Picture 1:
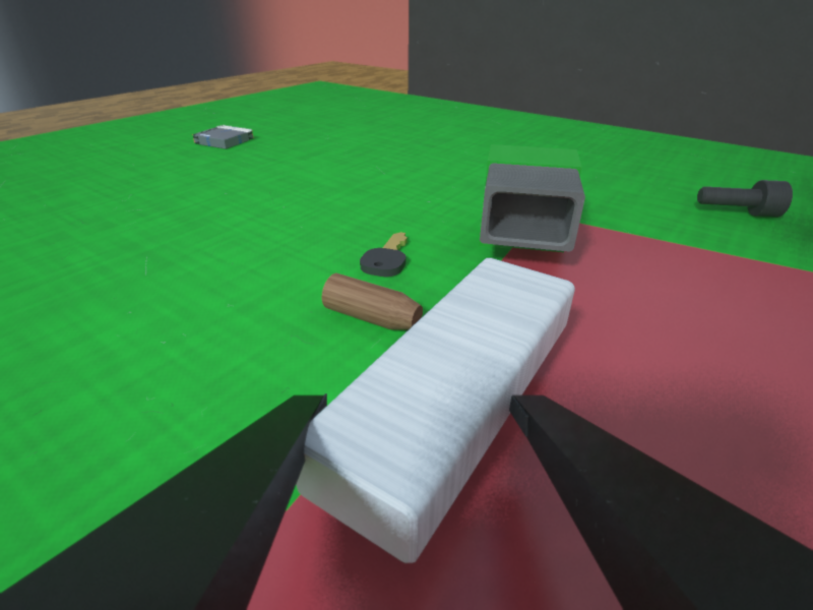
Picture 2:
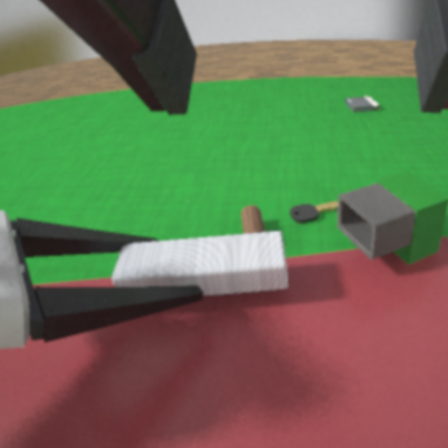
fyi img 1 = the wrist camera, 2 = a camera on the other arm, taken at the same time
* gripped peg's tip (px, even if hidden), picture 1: (525, 291)
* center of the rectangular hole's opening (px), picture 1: (529, 219)
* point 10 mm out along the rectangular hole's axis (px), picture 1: (530, 229)
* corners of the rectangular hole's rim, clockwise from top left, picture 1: (492, 193), (576, 199), (566, 244), (487, 237)
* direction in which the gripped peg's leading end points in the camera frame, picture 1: [0.55, -0.46, 0.70]
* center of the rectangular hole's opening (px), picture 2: (354, 226)
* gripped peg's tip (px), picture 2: (284, 259)
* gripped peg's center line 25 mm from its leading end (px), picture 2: (240, 262)
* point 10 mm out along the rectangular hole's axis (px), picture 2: (340, 231)
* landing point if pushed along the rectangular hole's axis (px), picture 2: (353, 234)
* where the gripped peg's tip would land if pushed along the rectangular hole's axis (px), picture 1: (525, 233)
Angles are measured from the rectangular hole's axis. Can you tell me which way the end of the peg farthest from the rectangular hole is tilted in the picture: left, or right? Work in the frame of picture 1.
Left
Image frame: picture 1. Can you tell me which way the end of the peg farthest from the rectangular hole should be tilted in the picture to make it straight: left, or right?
Right
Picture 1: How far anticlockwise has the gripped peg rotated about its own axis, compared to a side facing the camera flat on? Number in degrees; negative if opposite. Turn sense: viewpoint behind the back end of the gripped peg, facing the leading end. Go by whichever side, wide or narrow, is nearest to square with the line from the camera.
25
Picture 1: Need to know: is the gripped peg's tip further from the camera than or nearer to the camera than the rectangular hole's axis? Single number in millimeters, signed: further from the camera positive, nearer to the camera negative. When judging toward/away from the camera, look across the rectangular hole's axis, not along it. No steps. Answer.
6.4
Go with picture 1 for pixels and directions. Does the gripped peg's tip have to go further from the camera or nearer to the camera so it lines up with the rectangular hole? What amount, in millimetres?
6.4 mm nearer
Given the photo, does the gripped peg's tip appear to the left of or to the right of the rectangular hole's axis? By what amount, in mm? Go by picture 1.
2.1 mm left
